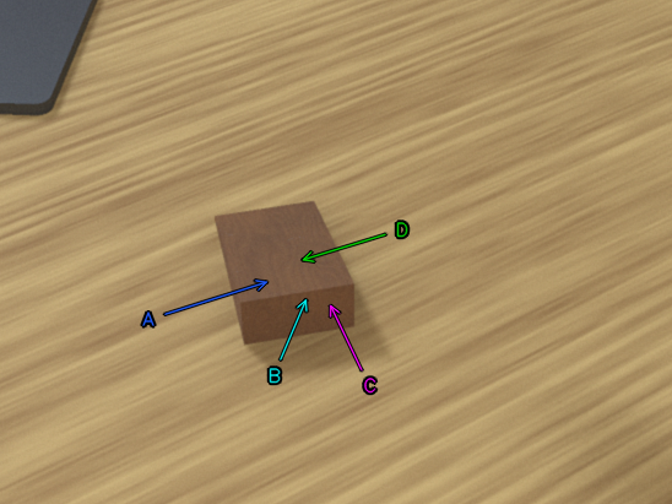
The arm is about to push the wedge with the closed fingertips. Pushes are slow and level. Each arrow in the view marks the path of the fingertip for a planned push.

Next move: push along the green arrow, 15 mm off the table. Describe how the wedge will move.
It slides along with almost no turn.
